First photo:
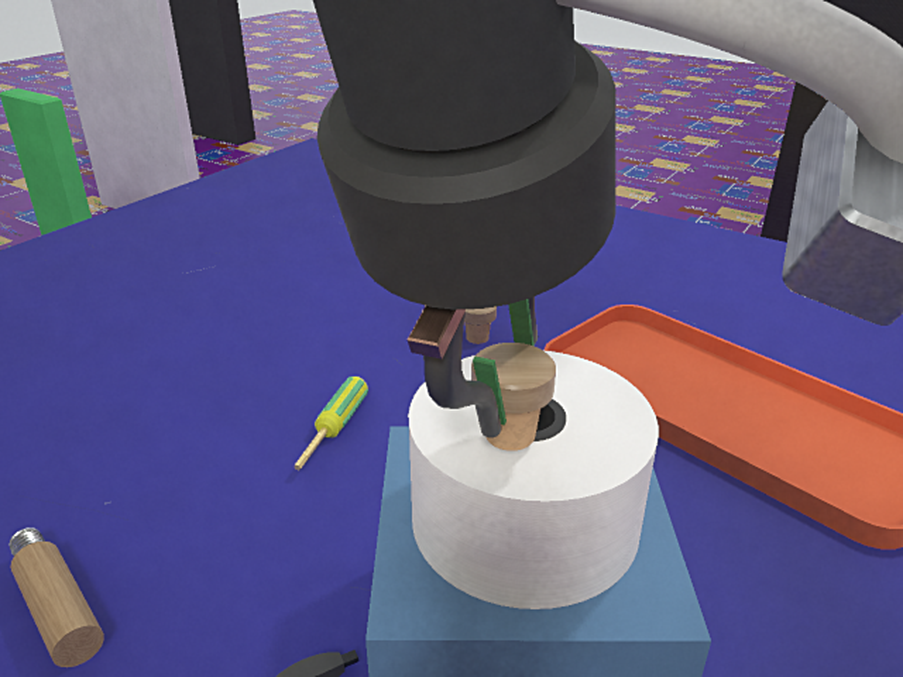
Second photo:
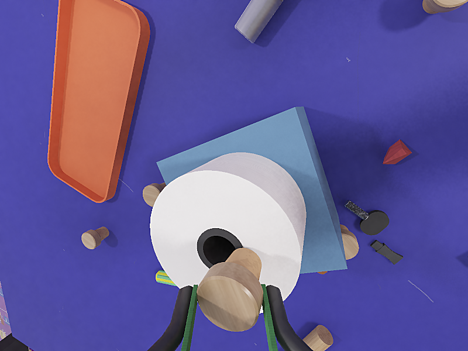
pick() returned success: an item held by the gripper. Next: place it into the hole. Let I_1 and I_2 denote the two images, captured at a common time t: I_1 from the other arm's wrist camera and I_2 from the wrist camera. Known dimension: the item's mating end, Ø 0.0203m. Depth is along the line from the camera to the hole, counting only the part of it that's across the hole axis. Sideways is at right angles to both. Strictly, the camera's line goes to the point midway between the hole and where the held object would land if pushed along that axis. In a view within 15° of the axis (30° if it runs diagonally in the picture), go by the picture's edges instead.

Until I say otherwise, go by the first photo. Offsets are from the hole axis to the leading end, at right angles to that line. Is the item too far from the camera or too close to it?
Too close to the camera, by 15 mm.

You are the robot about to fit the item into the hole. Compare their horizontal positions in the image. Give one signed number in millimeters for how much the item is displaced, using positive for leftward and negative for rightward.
+6 mm

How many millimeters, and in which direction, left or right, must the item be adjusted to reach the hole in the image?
6 mm, right

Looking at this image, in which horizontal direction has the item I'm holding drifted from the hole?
To the left.
